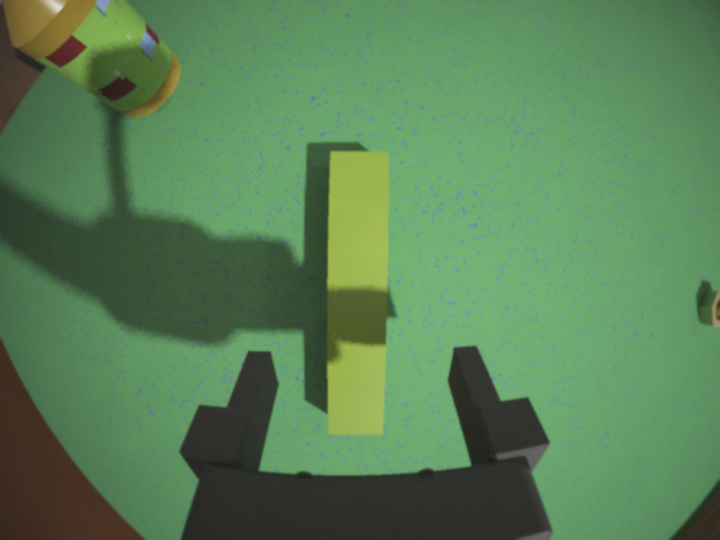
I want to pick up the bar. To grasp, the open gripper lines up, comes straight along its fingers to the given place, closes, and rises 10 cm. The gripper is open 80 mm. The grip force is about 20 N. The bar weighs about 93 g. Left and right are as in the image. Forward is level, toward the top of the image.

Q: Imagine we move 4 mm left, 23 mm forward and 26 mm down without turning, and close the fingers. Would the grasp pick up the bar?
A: Yes.

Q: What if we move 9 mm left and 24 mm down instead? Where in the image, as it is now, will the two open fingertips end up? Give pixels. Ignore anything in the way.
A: (271, 351) and (421, 348)

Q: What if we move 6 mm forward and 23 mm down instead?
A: (286, 341) and (438, 338)

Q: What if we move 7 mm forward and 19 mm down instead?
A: (284, 342) and (440, 338)

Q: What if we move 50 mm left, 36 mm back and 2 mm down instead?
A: (193, 421) and (342, 431)

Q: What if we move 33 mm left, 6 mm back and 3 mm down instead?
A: (214, 370) and (377, 373)

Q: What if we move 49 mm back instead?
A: (283, 454) and (442, 451)

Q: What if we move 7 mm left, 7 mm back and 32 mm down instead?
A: (277, 359) and (420, 357)
